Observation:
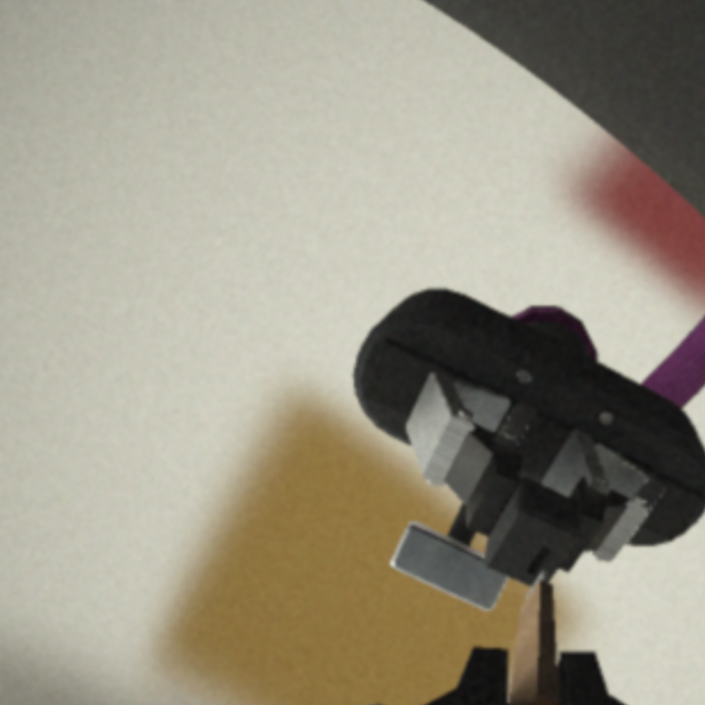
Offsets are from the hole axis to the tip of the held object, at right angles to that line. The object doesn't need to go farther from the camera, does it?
Yes, it does.
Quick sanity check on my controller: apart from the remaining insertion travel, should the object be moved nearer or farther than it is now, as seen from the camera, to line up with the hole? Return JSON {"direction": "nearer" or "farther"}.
{"direction": "farther"}
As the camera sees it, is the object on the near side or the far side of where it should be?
the near side
